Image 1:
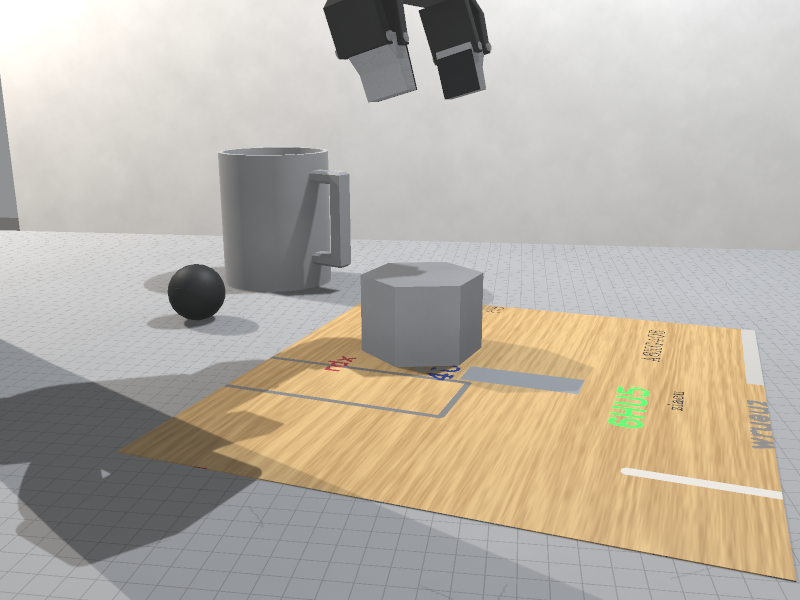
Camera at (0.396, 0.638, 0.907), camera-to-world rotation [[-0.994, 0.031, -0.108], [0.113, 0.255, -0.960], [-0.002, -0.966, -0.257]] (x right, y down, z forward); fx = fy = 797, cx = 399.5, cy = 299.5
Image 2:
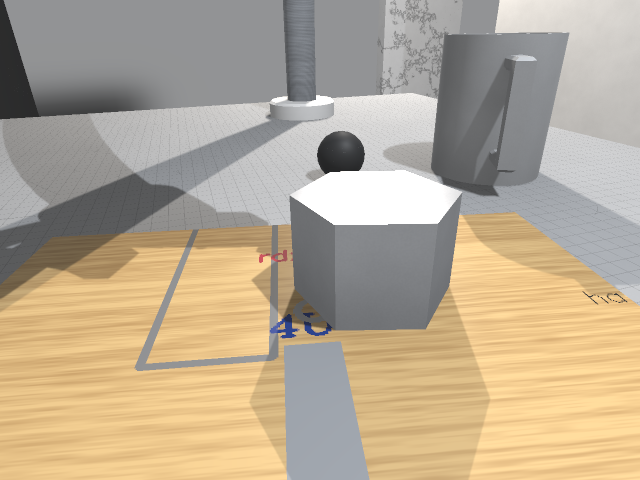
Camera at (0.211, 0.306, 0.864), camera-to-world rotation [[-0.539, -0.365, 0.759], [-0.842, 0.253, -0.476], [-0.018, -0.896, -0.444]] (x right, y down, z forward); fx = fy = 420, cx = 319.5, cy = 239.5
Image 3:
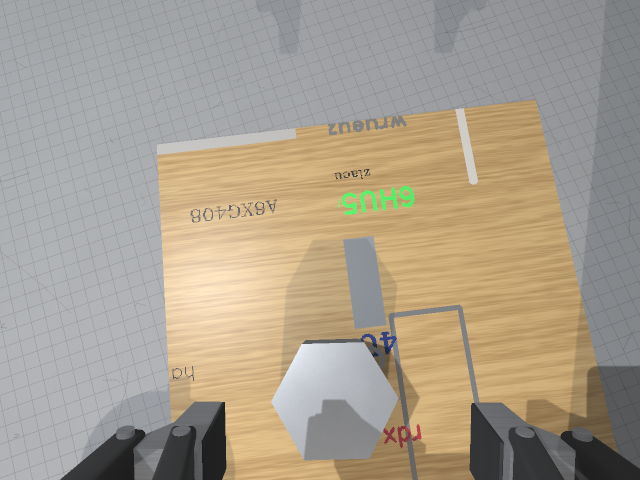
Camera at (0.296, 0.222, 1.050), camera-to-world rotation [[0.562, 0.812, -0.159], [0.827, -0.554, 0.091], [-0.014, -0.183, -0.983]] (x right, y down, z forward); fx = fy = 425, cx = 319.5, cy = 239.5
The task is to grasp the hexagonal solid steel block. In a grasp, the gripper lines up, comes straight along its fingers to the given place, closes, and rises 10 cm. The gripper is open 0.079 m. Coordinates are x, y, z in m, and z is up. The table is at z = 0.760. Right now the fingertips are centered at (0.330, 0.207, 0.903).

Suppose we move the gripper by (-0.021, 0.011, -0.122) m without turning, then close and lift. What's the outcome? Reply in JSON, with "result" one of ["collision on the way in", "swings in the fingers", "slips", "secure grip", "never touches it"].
{"result": "slips"}
